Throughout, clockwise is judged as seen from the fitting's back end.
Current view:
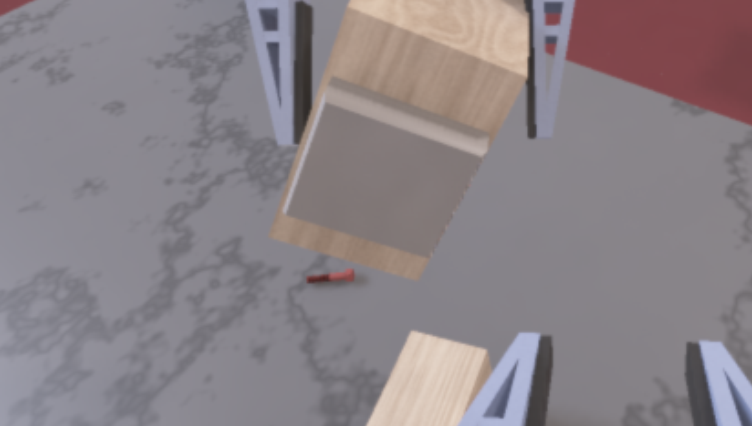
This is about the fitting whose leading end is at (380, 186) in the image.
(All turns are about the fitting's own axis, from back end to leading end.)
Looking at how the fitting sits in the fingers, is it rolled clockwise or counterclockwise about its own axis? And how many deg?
Counterclockwise, 26 deg
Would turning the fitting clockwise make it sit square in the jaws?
Yes
